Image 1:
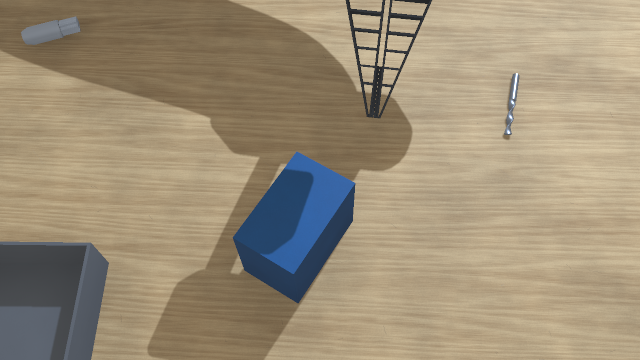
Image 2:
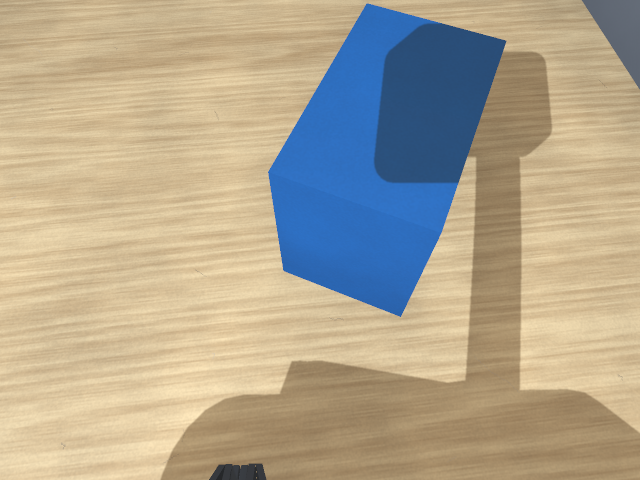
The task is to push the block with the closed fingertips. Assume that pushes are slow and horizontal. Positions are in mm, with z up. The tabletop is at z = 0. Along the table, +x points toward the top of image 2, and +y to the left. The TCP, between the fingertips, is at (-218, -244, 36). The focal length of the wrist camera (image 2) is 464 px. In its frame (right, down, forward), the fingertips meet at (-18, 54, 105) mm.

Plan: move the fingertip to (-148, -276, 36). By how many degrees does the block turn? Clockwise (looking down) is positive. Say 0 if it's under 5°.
0

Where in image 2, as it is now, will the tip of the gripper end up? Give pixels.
(366, 213)

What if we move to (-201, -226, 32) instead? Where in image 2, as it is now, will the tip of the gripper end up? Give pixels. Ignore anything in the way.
(175, 400)

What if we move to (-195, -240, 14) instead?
(244, 389)
